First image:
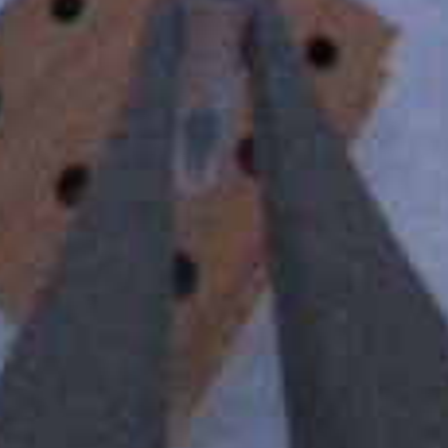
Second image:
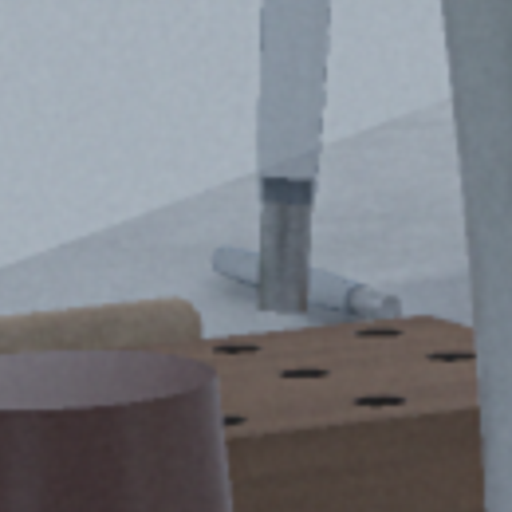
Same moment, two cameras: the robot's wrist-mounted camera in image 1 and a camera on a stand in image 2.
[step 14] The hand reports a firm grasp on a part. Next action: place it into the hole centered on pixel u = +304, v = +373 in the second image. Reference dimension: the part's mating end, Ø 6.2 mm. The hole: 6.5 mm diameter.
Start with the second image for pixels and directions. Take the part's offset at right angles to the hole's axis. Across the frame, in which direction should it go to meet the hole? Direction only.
right

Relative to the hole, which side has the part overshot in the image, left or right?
Left

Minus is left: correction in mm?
2.6 mm

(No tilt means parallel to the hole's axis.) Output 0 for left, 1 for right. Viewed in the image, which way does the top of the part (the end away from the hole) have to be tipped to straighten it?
0

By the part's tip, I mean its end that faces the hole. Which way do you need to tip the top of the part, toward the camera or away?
toward

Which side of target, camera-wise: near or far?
Near.

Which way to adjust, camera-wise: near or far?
Far.

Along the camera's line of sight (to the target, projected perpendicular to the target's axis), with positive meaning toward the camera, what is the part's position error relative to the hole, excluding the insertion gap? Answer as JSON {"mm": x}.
{"mm": 18.5}
